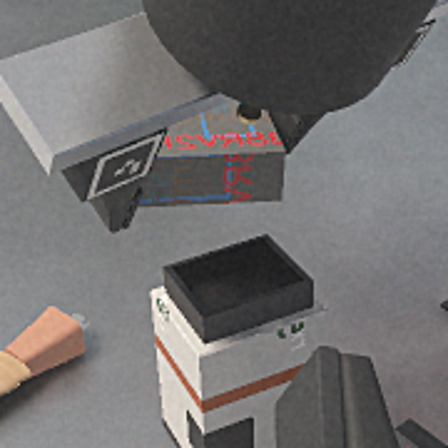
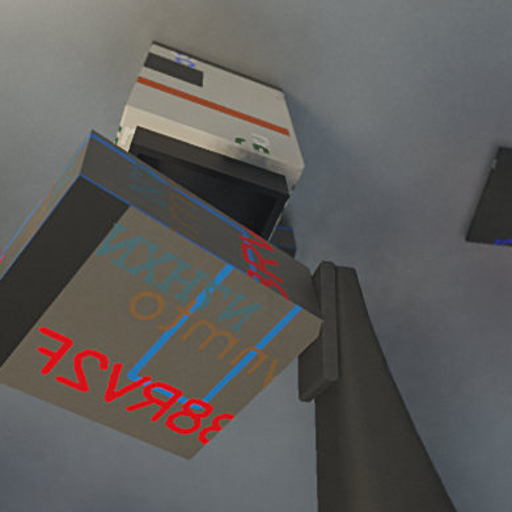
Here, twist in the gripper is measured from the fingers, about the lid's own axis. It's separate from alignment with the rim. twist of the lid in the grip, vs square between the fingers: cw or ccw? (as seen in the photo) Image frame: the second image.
cw
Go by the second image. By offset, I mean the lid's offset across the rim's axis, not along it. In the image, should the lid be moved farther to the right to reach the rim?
Yes
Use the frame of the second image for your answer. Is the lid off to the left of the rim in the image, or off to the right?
It's off to the left.
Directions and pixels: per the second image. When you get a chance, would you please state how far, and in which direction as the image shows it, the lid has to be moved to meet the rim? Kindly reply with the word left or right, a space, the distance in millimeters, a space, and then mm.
right 7 mm
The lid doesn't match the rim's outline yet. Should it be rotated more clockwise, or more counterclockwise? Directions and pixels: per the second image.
It should be rotated more counterclockwise.
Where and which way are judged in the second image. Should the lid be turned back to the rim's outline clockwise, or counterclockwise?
counterclockwise
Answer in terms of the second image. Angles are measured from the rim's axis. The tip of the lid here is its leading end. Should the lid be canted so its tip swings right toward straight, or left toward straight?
Right
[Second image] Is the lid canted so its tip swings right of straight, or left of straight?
Left
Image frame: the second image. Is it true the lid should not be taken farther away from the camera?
No
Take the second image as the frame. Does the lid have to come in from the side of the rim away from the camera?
No
